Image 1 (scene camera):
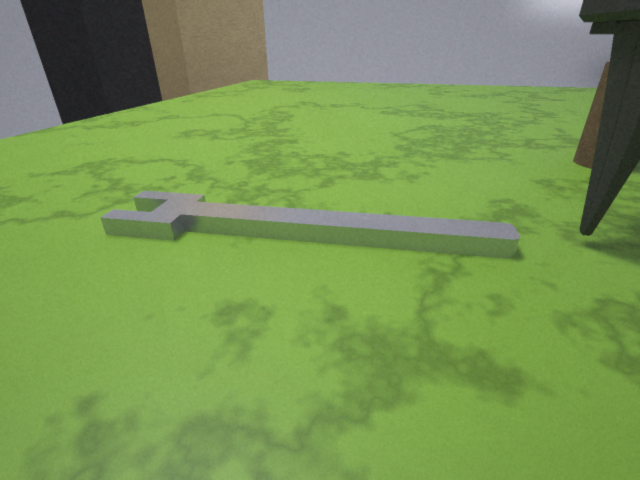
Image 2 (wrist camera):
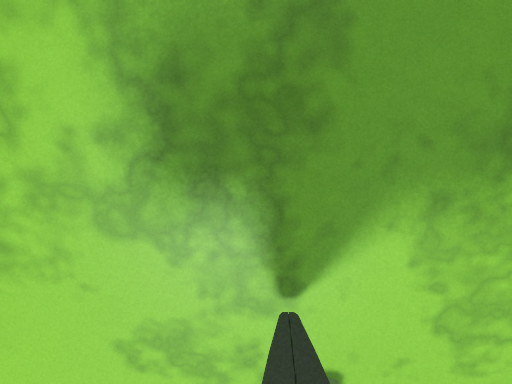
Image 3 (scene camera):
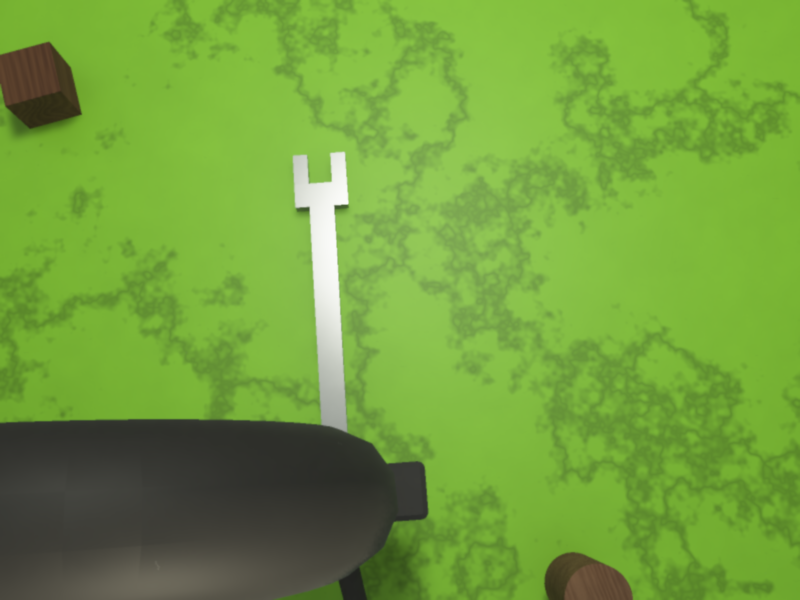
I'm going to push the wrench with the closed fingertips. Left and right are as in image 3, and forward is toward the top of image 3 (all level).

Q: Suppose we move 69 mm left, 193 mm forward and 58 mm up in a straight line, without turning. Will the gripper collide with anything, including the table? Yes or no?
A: No
